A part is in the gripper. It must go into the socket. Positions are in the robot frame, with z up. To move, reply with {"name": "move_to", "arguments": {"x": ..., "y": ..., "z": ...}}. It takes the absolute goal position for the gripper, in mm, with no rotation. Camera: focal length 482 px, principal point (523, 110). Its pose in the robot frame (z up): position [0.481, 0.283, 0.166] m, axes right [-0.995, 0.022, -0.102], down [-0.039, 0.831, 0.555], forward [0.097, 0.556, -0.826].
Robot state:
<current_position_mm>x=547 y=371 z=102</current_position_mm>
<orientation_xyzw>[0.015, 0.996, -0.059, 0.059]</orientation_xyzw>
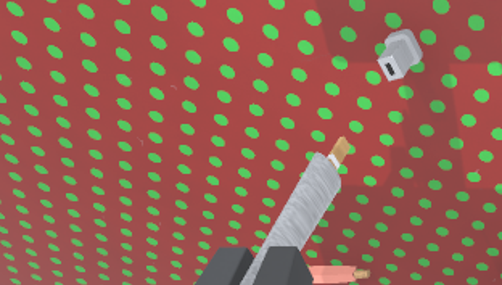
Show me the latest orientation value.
[0.015, 0.996, -0.059, 0.059]

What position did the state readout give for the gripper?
x=547 y=371 z=102

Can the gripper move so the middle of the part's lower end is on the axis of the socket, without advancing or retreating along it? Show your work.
Now at x=547 y=371 z=102
Move by x=-2 y=-5 z=0
x: 547 - 2 = 545
y: 371 - 5 = 366
z: 102 + 0 = 102
=> {"name": "move_to", "arguments": {"x": 545, "y": 366, "z": 102}}

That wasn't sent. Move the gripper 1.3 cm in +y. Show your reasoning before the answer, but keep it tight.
Now at x=547 y=371 z=102
Move by x=0 y=13 z=0
x: 547 + 0 = 547
y: 371 + 13 = 384
z: 102 + 0 = 102
=> {"name": "move_to", "arguments": {"x": 547, "y": 384, "z": 102}}
